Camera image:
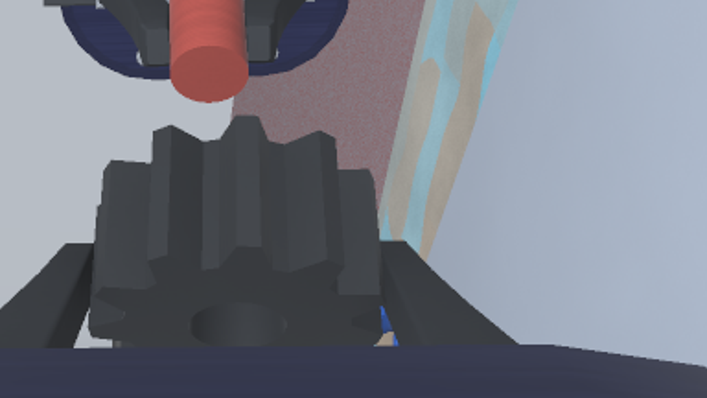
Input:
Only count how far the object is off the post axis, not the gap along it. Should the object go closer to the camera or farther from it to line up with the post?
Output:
Farther
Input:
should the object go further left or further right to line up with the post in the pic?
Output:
further left
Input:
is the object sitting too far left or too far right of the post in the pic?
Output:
too far right
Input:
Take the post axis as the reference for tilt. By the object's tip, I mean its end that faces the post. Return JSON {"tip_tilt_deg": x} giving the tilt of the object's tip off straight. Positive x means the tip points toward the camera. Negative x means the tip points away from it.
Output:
{"tip_tilt_deg": 4}
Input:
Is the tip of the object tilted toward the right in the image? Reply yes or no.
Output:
yes
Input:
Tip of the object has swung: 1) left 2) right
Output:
2
